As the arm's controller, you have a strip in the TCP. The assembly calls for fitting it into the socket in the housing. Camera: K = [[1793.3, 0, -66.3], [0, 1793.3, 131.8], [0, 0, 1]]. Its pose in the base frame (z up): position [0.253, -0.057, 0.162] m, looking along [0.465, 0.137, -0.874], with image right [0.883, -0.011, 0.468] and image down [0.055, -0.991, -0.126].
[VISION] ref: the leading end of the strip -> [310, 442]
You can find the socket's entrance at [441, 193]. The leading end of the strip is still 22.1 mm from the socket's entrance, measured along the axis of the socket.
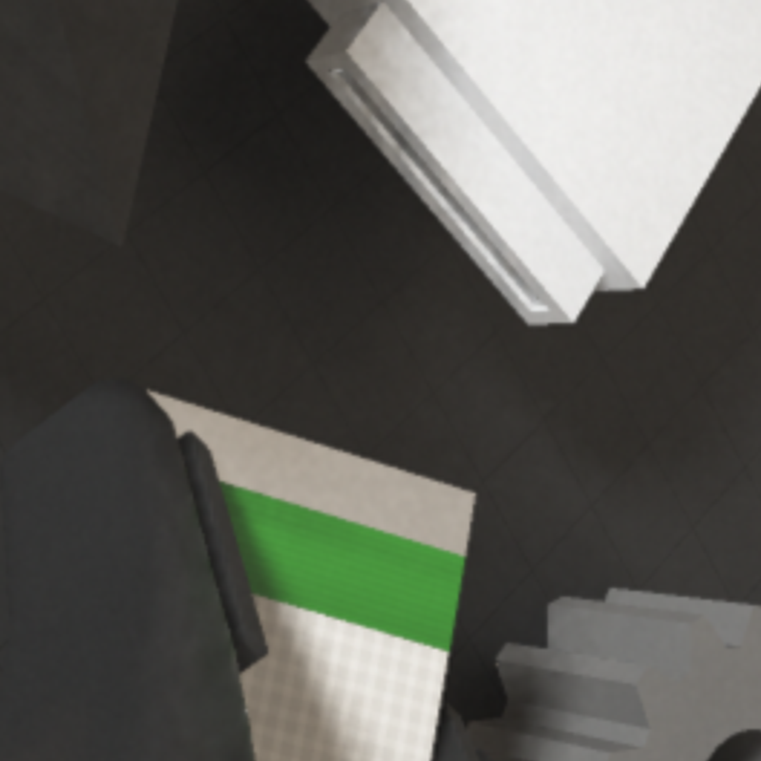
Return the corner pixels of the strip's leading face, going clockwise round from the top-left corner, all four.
[145, 392], [149, 391], [470, 492], [465, 492]
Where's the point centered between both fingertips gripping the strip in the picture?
[262, 622]
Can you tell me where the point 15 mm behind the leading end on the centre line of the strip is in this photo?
[262, 685]
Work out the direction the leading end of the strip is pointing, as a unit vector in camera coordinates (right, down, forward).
[0.25, -0.92, 0.30]
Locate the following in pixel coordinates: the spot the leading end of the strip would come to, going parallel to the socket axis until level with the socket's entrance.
[473, 192]
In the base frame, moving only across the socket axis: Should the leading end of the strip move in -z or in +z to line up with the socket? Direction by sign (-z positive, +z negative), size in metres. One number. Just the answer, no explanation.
+0.003
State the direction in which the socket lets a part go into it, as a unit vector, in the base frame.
[0.67, 0.74, 0.00]
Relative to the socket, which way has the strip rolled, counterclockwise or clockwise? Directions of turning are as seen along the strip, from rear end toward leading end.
Counterclockwise
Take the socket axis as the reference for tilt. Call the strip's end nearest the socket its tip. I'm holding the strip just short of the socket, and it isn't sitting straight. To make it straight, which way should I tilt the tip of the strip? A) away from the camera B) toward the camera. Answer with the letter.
A
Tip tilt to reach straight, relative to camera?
12° away from the camera.
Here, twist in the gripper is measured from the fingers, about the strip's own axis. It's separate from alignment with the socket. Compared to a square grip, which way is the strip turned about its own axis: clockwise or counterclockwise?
Counterclockwise
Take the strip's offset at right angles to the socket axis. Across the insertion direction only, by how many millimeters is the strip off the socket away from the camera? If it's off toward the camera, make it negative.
-2 mm
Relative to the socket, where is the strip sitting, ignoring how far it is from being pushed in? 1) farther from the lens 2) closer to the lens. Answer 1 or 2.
2
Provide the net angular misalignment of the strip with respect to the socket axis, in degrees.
24°
